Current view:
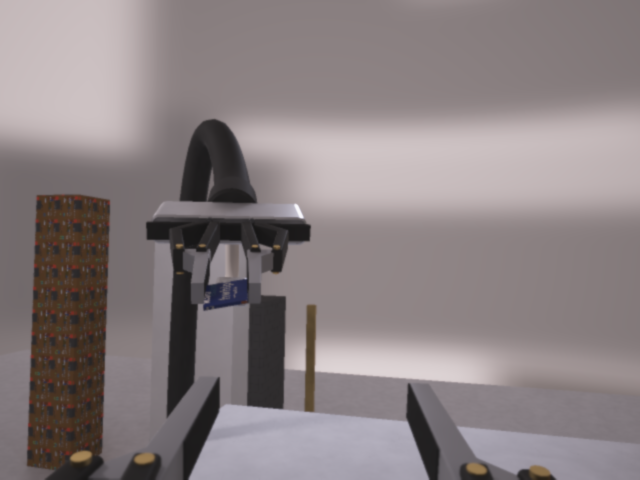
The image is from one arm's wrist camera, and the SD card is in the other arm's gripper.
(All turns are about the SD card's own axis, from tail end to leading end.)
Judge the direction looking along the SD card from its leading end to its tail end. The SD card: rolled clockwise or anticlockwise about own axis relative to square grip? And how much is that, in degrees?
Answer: Anticlockwise, 10°
